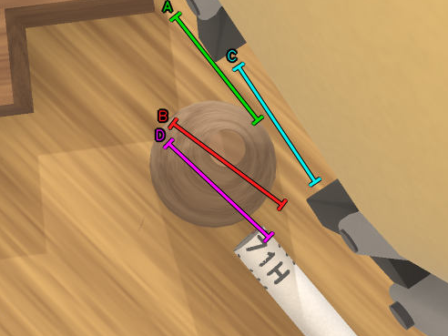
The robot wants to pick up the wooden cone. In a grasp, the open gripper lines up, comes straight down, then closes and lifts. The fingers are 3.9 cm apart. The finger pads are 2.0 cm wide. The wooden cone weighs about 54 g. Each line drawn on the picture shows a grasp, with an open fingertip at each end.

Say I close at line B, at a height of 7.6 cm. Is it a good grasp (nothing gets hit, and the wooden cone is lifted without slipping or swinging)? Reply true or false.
true
